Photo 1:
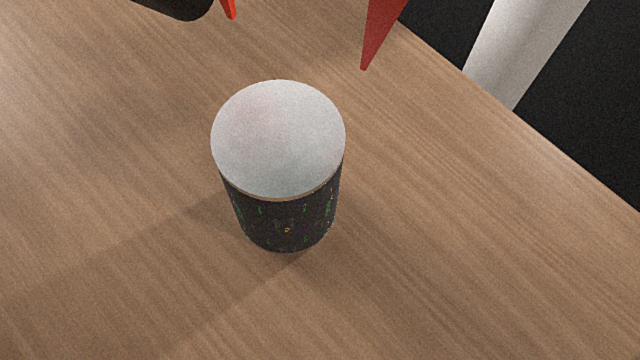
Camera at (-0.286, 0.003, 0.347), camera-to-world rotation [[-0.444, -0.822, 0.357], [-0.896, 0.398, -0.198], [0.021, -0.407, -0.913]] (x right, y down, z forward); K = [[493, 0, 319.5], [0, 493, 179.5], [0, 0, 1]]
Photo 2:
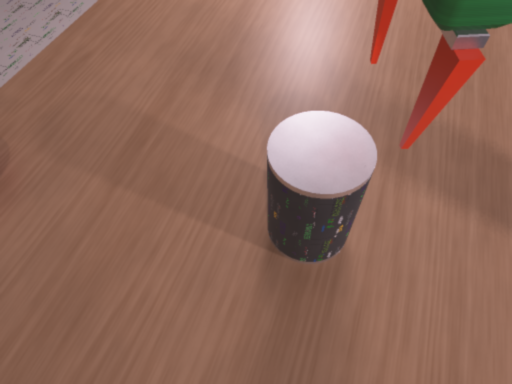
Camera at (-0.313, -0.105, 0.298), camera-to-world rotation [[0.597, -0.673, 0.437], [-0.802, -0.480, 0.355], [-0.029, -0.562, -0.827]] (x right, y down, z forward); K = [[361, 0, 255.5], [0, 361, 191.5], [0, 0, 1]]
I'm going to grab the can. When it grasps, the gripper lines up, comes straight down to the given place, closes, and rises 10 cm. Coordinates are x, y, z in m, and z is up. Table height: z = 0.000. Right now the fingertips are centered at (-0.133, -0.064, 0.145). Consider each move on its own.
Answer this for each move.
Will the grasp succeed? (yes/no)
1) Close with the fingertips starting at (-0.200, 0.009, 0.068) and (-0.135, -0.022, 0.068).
no
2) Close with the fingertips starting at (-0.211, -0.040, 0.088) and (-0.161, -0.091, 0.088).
no
